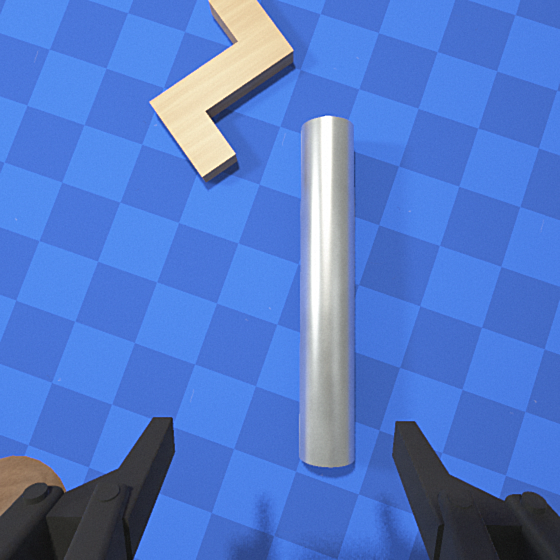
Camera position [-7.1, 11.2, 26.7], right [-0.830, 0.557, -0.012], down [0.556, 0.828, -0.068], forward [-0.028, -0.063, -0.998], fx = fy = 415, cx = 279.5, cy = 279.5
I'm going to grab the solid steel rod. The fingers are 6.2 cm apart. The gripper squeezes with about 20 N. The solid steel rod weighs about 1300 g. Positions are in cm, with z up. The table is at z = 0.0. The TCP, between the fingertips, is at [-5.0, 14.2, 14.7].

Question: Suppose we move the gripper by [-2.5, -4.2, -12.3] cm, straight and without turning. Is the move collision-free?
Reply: No.

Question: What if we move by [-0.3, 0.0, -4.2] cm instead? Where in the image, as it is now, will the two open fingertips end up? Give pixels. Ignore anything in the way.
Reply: [210, 396] and [371, 399]

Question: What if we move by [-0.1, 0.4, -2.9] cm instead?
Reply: [204, 416] and [380, 419]

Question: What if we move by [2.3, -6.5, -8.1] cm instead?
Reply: [106, 296] and [233, 298]
